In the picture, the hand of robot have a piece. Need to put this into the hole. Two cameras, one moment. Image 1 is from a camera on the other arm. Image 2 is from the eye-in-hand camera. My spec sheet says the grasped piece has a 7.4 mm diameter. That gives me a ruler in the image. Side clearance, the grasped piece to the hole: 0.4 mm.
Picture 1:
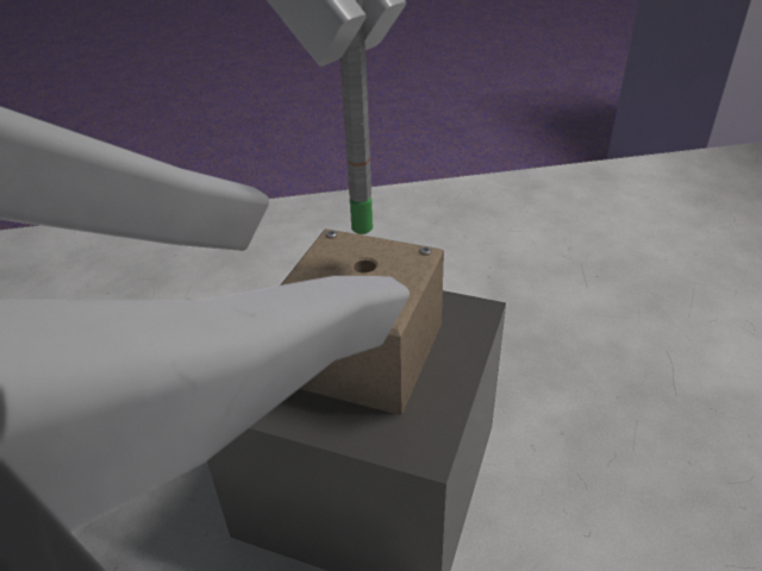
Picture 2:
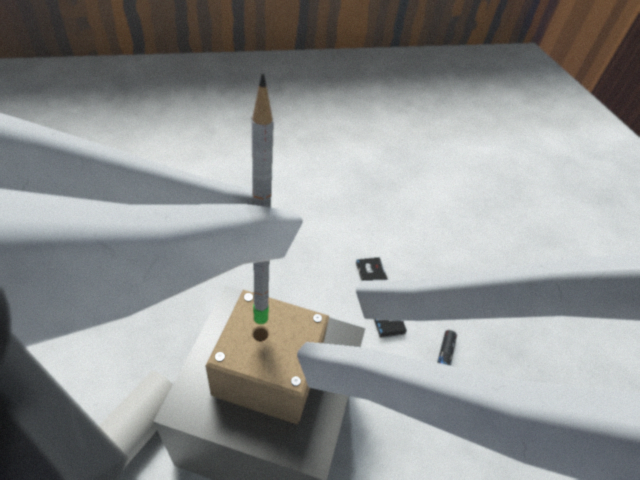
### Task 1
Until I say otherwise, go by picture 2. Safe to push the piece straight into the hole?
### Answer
Yes. It's lined up and straight, so slide it straight in.
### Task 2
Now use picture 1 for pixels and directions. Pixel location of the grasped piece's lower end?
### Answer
(362, 230)
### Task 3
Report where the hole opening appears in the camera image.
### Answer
(364, 264)
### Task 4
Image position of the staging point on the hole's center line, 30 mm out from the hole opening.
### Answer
(360, 189)
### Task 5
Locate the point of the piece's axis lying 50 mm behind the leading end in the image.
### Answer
(354, 85)
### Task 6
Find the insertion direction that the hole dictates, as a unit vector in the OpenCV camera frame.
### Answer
[0.03, 0.80, 0.61]
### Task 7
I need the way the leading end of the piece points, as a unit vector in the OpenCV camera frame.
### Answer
[0.03, 0.80, 0.61]
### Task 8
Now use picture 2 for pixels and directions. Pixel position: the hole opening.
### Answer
(260, 334)
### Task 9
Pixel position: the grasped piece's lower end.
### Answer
(260, 319)
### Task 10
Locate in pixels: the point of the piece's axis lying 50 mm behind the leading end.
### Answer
(261, 254)
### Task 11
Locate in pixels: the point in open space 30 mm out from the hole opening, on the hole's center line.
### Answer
(260, 301)
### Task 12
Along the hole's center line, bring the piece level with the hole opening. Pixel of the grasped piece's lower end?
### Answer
(260, 334)
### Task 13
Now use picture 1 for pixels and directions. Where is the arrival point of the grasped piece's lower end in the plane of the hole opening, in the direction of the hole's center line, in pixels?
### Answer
(364, 265)
